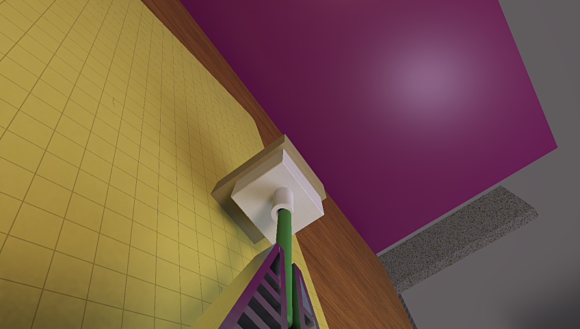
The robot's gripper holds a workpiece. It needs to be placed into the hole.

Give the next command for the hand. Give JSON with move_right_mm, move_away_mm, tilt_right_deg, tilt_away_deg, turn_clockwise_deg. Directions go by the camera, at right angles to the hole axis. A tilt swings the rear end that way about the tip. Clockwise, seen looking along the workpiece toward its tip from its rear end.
{"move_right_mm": -1.2, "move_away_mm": 6.7, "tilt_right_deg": 0, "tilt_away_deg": 0, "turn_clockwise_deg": 0}

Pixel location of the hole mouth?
x=282, y=213

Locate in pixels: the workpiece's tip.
x=284, y=214

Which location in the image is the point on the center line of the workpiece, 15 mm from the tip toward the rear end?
x=284, y=231

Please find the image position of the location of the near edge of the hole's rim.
x=282, y=208

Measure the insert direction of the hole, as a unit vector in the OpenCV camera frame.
[0.00, -0.32, 0.95]

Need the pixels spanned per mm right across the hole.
2.0

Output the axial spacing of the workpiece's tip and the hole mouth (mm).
13.0

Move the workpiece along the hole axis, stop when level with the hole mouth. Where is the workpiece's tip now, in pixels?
x=285, y=202
